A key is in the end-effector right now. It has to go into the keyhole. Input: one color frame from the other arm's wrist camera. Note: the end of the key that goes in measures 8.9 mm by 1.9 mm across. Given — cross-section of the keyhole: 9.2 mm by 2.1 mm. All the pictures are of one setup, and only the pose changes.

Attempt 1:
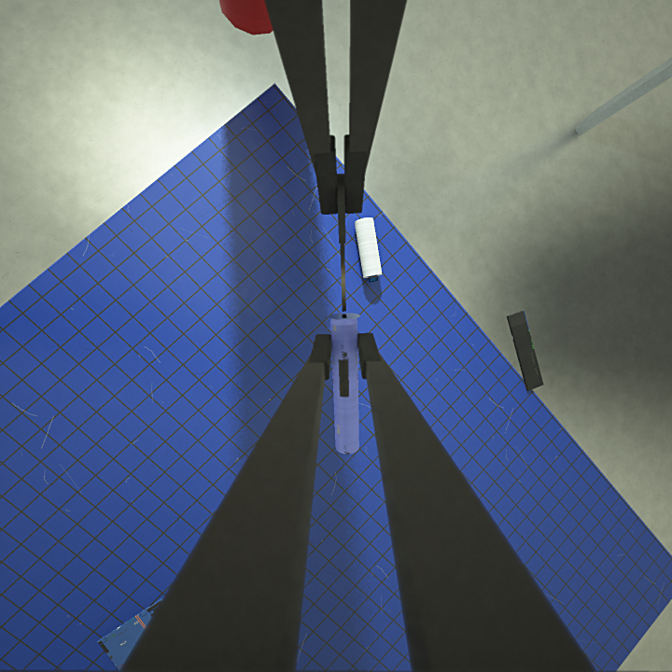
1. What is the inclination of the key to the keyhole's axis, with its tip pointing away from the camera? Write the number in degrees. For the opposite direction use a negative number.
0
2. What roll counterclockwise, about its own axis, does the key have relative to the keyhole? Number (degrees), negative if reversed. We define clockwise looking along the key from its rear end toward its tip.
0
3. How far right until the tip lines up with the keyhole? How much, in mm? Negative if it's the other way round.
0.0
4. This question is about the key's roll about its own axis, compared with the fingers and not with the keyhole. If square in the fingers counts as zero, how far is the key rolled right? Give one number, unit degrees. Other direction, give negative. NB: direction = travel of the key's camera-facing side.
0
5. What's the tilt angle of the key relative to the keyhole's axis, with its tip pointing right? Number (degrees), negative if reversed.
0
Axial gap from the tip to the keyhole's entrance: 2.5 mm

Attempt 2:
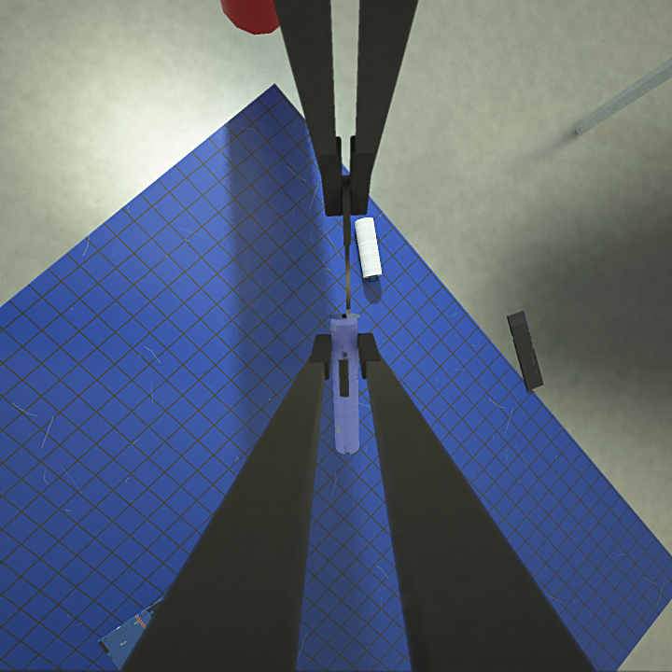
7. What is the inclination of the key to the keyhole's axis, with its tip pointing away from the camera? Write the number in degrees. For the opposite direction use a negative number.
0
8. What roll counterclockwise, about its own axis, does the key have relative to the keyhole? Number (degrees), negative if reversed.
0
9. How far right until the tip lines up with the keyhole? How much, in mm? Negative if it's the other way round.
-2.0
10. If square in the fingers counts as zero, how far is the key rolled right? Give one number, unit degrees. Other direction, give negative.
0
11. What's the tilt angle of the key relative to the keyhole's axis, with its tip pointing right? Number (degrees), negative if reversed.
0
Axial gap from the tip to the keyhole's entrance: 1.6 mm

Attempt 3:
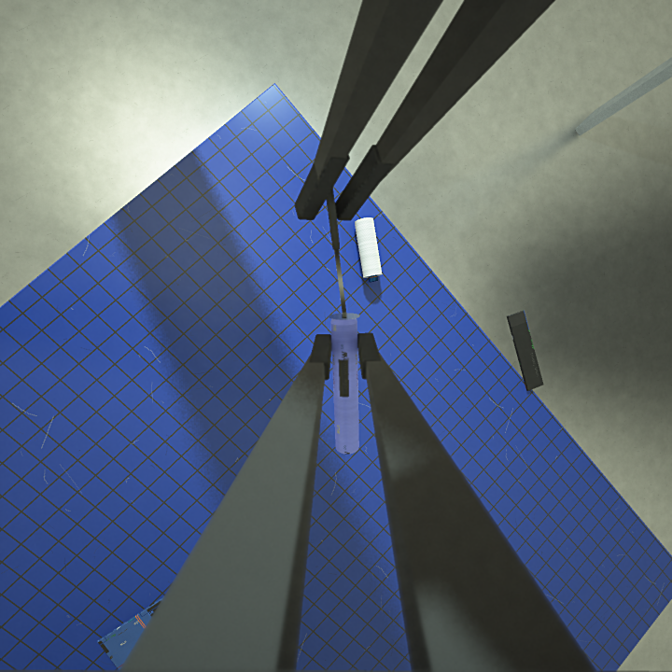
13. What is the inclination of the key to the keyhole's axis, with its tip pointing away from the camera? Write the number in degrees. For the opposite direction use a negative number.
0
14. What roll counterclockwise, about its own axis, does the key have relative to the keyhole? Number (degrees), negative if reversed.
+2
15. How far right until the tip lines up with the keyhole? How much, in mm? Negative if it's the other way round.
-0.2
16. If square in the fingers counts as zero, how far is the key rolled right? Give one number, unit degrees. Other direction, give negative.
-28
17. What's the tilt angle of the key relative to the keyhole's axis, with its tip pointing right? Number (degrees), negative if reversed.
+6
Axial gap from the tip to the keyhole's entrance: 0.2 mm

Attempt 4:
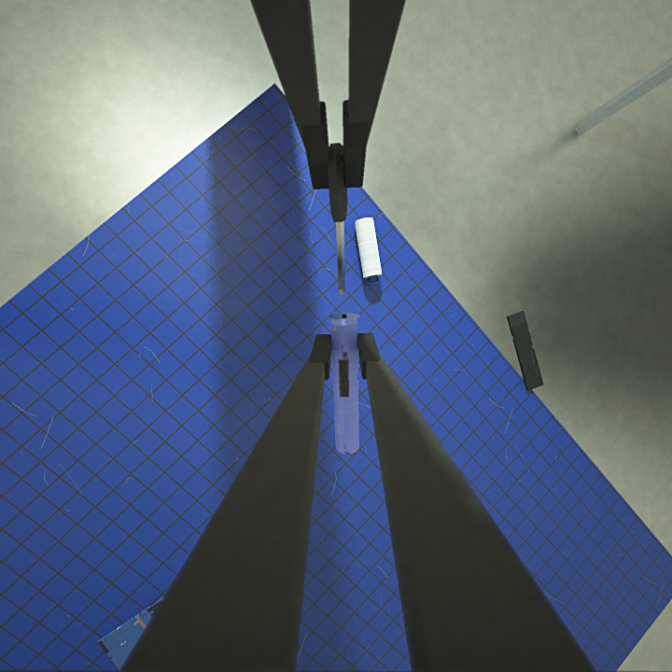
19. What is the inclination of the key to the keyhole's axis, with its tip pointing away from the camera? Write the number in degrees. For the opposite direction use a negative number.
+8
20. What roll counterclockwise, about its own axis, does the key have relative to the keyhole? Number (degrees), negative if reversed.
-9
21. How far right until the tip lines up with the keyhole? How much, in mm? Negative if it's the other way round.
+0.6
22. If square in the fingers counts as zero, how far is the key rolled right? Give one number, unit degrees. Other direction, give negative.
-9
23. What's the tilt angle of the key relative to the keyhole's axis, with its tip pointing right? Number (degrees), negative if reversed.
0
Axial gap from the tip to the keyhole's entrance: 11.4 mm

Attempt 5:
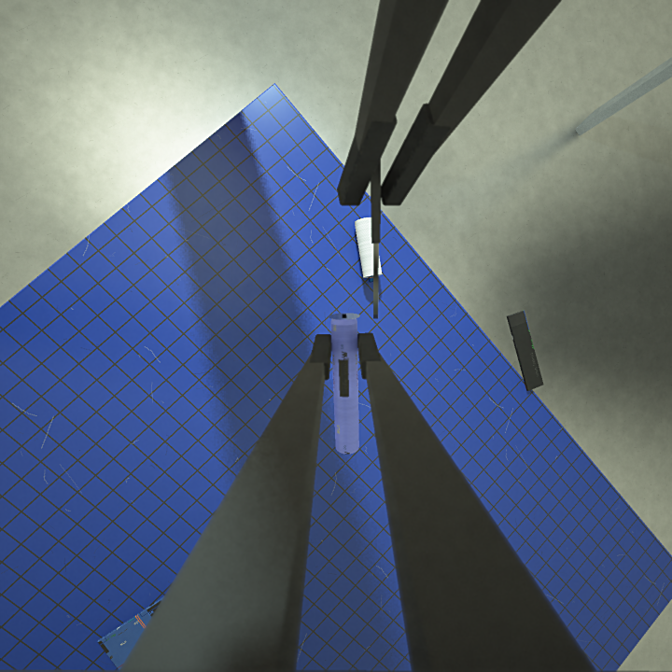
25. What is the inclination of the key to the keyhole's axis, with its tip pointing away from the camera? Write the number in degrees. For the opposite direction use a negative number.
+8
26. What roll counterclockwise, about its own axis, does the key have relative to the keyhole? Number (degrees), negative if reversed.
-7
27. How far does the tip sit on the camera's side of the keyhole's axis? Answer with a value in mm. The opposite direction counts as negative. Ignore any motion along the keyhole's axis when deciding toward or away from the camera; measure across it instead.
+16.3
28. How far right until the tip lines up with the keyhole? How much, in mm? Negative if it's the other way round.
-14.0
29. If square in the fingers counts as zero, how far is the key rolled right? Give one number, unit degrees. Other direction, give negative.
-24
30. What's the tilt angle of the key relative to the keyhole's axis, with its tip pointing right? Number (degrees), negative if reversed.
0
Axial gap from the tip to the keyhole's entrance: 2.6 mm

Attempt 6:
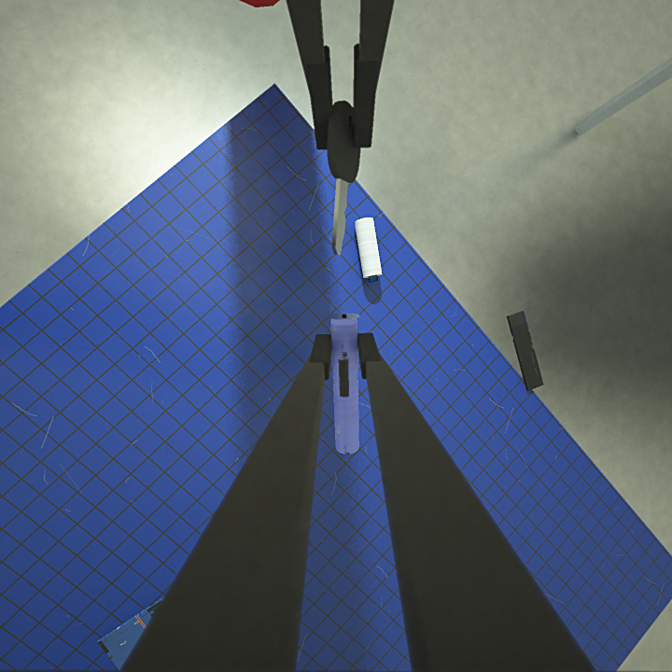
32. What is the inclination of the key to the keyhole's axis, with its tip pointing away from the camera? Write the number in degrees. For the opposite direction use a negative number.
+2
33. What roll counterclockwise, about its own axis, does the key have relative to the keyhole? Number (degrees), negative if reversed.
-24
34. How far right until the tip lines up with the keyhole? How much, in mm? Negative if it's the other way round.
+2.4
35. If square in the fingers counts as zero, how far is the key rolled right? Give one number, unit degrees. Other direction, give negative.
-23
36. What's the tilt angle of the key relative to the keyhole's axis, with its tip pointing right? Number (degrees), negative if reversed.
-6
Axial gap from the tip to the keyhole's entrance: 28.2 mm
